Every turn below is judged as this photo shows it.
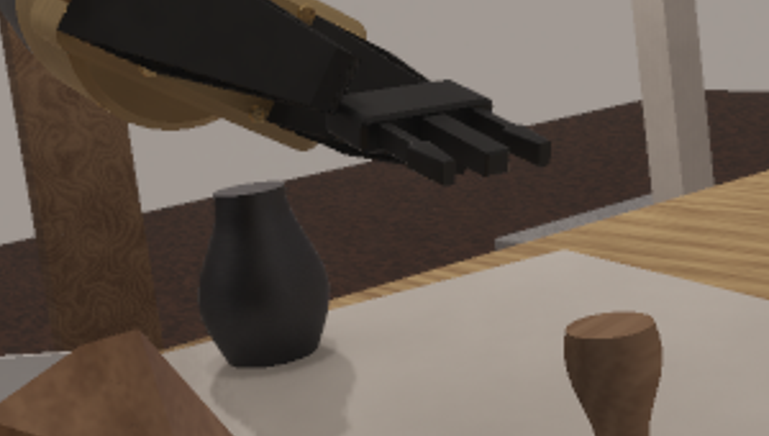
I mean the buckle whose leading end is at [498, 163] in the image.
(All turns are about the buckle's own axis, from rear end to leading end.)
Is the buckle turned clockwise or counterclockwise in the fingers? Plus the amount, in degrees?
Counterclockwise, 30°
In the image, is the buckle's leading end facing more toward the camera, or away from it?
Toward
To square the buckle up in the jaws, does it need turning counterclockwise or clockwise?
Clockwise
